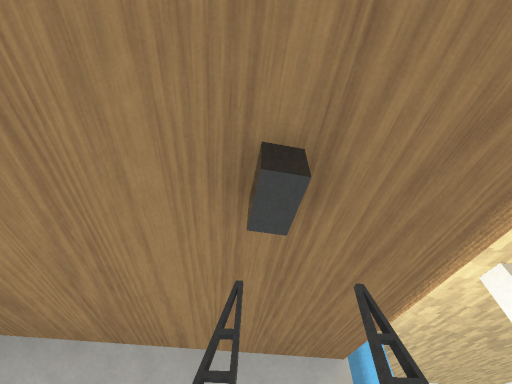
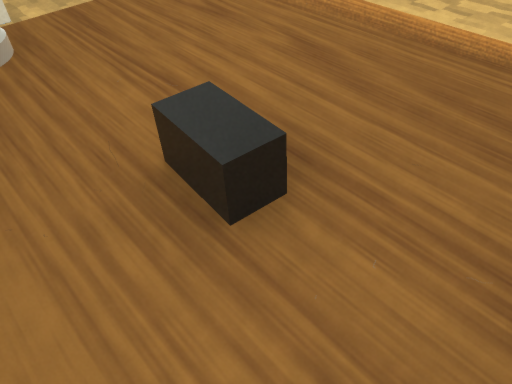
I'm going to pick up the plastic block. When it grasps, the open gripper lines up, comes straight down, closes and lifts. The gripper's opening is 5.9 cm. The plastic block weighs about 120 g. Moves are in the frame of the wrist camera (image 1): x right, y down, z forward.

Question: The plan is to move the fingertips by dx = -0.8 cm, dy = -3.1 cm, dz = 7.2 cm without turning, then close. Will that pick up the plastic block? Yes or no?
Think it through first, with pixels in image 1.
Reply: Open fingertips: (238, 212) and (309, 213)
Their height above the table: 5.3 cm
Way in: clear.
Between the pads: nothing. They close 1.0 cm short of it.
Answer: No
